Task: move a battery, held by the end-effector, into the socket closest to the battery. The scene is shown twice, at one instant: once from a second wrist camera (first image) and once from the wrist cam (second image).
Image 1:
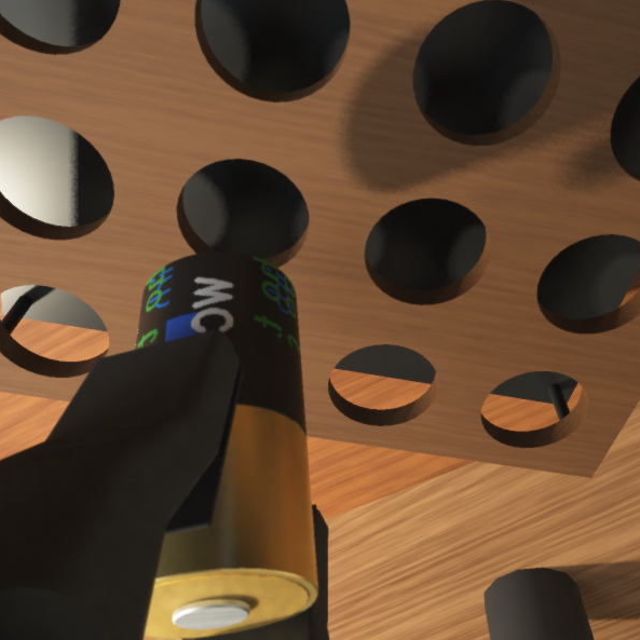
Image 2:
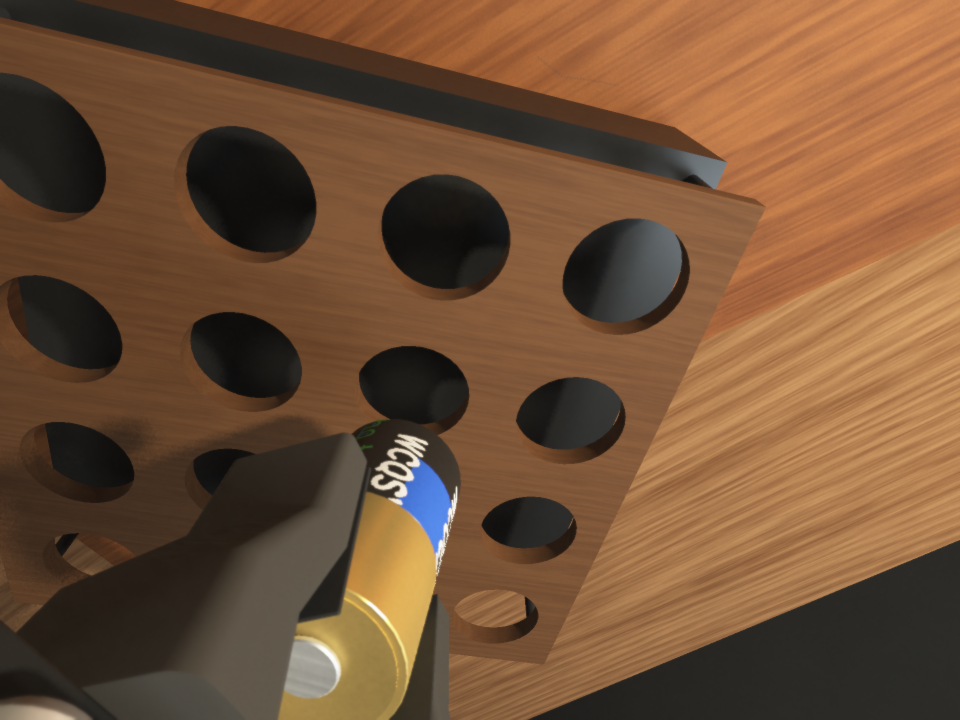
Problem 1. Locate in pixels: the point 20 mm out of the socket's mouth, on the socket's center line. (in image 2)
(406, 436)
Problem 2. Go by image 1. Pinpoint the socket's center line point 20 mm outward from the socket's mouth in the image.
(231, 259)
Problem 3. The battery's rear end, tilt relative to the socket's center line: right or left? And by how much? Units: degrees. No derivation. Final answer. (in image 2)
Left, 9°
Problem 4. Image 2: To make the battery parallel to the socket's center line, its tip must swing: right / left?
Left
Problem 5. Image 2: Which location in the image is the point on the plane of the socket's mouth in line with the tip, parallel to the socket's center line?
(410, 394)
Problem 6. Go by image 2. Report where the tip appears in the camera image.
(397, 477)
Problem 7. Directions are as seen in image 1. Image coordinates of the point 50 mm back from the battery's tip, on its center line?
(214, 535)
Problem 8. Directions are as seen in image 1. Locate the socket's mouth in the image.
(243, 219)
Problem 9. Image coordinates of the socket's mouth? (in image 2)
(412, 394)
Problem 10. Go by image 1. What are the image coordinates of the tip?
(221, 301)
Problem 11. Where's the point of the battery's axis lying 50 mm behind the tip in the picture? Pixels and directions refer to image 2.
(330, 615)
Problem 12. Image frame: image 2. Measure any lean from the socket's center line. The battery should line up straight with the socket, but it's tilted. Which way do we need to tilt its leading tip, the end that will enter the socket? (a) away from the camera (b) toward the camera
b
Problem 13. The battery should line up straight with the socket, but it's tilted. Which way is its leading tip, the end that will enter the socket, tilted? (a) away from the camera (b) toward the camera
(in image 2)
a
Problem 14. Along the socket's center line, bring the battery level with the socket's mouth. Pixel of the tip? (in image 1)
(245, 219)
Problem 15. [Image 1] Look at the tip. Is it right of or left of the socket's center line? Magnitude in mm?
Right, 1 mm
